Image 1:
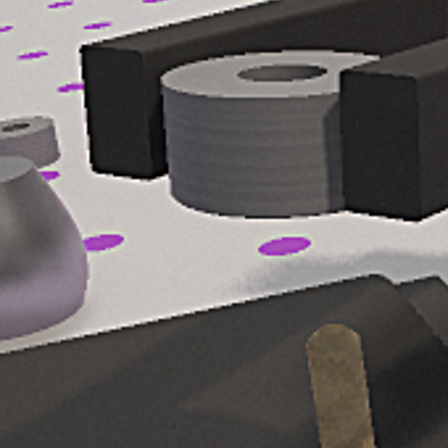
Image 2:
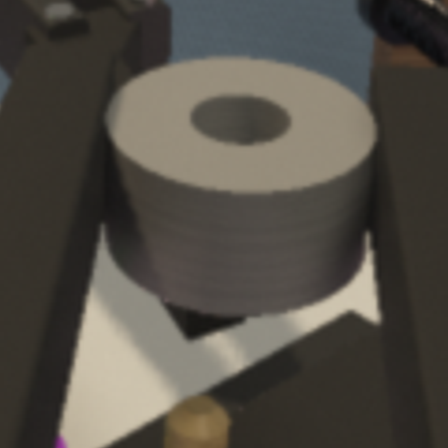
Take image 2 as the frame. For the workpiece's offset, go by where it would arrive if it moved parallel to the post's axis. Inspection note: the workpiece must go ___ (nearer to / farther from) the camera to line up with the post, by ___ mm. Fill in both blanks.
Nearer to, 1 mm
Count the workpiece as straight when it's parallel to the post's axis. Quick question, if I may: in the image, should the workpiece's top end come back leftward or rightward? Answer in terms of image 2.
It should come back 3° rightward.
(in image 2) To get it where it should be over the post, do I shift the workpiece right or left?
left
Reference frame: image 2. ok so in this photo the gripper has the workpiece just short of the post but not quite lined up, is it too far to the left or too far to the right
too far to the right
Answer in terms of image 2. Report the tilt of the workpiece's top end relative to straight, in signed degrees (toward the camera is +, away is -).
+5°
